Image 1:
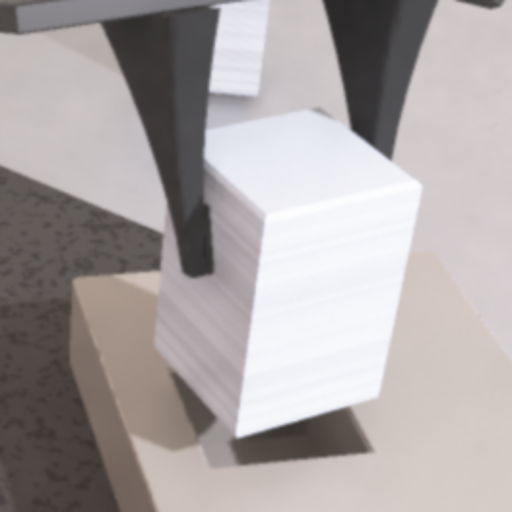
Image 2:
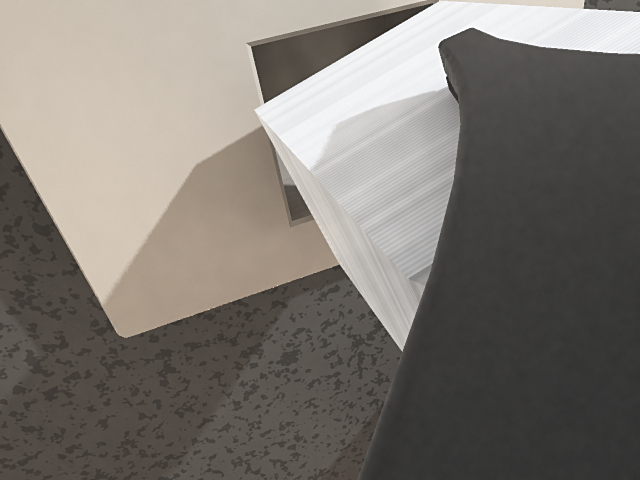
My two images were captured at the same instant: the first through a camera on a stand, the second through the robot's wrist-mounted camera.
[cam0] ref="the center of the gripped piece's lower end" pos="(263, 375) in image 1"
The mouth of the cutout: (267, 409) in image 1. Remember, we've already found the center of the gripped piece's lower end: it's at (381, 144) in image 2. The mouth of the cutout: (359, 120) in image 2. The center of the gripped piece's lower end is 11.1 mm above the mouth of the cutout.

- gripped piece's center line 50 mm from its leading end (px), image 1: (288, 202)
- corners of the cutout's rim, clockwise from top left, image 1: (170, 369), (318, 356), (370, 450), (211, 466)
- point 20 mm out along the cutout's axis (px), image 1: (276, 345)
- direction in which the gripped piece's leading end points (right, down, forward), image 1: [-0.04, 0.75, 0.66]
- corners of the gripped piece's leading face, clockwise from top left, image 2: (261, 110), (433, 9), (475, 170), (338, 253)
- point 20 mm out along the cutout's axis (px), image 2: (398, 145)
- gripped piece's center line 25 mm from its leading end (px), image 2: (445, 186)
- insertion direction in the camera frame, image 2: [-0.32, -0.47, 0.82]
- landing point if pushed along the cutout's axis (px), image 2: (360, 130)
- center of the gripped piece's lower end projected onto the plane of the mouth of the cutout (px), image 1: (258, 410)

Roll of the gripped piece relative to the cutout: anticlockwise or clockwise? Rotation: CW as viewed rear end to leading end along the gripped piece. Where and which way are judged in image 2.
anticlockwise

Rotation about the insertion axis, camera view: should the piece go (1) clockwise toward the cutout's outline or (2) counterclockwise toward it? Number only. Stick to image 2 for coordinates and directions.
1

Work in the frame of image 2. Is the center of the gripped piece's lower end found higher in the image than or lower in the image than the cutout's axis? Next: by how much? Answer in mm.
lower, 2.4 mm

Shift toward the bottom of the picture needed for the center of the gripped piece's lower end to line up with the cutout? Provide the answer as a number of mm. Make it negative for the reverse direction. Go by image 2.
-2.4

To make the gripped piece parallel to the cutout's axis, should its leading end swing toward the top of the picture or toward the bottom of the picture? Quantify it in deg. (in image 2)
up, 0.1°

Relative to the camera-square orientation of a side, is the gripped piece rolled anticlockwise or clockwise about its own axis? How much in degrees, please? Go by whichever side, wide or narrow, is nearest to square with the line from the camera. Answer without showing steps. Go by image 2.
clockwise, 30.1°
